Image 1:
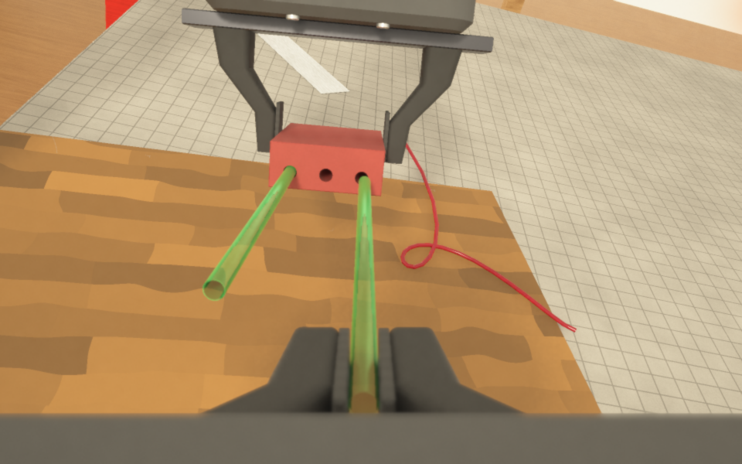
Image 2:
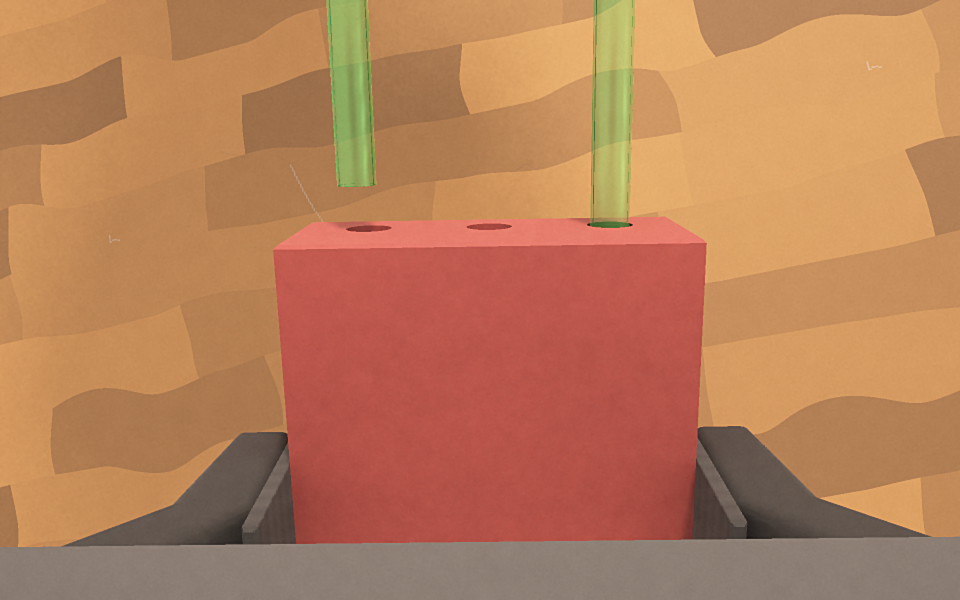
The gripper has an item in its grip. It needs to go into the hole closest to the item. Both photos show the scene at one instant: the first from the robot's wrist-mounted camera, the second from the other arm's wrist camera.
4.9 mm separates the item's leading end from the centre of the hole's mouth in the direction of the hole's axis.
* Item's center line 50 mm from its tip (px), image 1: (364, 215)

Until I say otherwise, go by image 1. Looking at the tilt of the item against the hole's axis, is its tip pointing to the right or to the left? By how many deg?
0.0 degrees
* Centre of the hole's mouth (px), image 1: (361, 178)
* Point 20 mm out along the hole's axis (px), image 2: (359, 45)
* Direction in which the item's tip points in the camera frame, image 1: [-0.01, -0.28, 0.96]
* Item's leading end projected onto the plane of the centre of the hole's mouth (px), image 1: (364, 179)
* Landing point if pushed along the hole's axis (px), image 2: (359, 228)
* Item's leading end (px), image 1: (364, 181)
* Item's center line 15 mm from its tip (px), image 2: (349, 46)

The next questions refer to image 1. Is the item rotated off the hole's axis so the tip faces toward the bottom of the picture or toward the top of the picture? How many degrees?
Up, 0.2 degrees

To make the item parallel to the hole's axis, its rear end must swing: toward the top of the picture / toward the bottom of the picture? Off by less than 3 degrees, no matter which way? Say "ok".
ok
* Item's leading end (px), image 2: (356, 185)
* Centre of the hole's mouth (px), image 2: (369, 228)
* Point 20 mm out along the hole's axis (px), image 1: (361, 189)

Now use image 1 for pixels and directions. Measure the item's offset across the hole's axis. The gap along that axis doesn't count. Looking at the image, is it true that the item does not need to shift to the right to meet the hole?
Yes
